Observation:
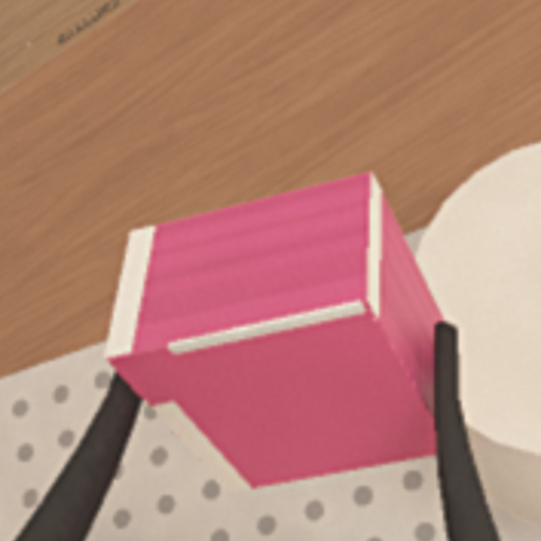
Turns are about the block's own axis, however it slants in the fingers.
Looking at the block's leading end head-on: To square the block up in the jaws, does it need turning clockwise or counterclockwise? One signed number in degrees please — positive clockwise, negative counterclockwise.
-18

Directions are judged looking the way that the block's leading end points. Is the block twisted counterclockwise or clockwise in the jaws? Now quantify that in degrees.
18° counterclockwise

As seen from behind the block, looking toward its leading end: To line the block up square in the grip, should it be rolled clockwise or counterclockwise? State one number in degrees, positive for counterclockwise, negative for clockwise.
-18
